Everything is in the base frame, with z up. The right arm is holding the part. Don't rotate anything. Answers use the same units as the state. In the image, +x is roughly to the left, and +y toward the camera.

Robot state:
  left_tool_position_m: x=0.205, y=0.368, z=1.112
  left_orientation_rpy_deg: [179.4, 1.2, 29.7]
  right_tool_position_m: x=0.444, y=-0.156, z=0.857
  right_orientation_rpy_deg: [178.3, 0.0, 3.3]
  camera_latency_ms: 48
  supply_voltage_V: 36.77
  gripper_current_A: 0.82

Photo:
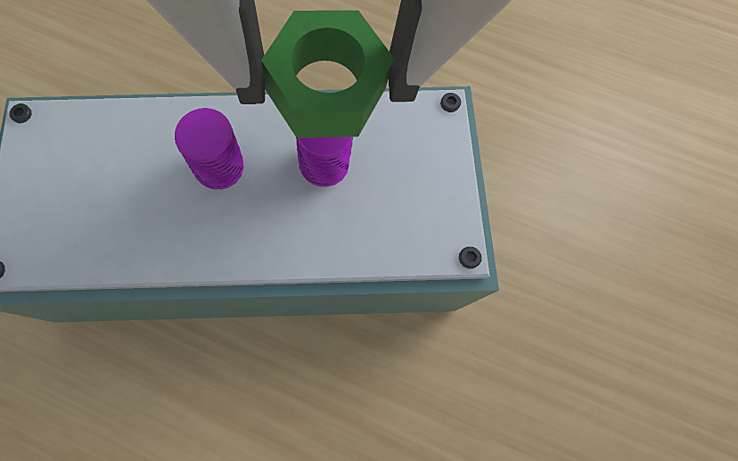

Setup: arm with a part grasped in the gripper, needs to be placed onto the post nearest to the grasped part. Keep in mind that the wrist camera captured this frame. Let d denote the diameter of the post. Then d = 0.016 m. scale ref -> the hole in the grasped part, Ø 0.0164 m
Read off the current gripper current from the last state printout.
0.82 A
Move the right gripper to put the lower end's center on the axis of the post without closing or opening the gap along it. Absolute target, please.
x=0.444, y=-0.152, z=0.857
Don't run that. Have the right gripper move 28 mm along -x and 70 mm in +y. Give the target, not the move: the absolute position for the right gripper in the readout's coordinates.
x=0.416, y=-0.086, z=0.857
